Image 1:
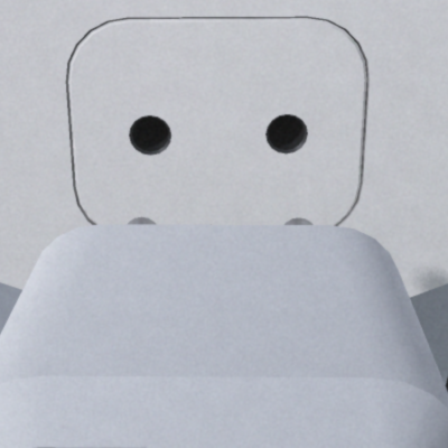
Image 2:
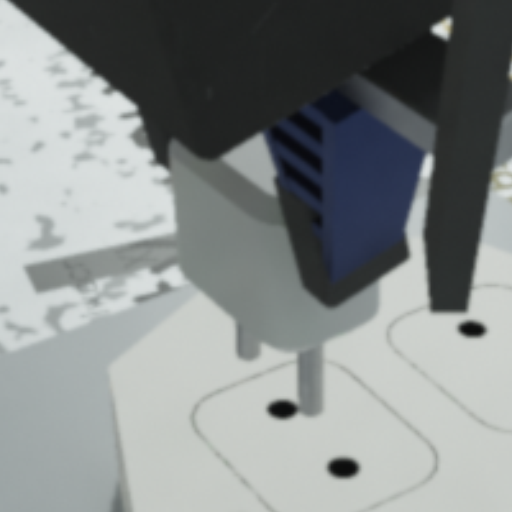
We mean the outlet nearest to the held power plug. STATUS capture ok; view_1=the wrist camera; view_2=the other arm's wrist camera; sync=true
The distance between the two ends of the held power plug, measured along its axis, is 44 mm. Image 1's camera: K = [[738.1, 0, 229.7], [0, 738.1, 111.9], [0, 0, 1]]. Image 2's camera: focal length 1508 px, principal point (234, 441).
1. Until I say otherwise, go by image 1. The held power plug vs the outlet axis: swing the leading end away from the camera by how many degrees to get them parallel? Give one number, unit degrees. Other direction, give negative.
0
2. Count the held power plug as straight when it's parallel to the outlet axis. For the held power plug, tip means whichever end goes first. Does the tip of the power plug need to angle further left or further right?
Further left
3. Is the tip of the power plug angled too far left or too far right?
Too far right
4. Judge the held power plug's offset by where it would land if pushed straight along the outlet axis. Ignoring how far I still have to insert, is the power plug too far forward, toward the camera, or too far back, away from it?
It's too far back.
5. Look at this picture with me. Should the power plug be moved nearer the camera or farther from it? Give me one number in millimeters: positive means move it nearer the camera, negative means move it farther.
+7.0 mm
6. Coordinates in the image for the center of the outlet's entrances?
(218, 134)
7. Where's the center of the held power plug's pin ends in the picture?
(220, 231)
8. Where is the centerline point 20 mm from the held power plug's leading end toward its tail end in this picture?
(216, 328)
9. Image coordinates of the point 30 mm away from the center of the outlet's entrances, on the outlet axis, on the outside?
(223, 236)
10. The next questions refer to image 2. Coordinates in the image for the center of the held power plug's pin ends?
(279, 382)
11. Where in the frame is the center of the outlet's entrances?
(312, 437)
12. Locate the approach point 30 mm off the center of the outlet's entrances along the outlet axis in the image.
(315, 299)
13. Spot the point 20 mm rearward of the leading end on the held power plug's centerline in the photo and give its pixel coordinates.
(276, 283)
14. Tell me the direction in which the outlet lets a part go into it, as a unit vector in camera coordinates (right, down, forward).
[0.02, 0.76, 0.65]
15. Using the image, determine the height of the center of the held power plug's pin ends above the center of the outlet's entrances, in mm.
15.5
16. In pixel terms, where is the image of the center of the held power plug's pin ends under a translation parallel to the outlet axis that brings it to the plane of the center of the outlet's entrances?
(279, 451)
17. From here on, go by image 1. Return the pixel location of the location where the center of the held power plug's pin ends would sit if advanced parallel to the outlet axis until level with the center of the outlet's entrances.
(218, 180)
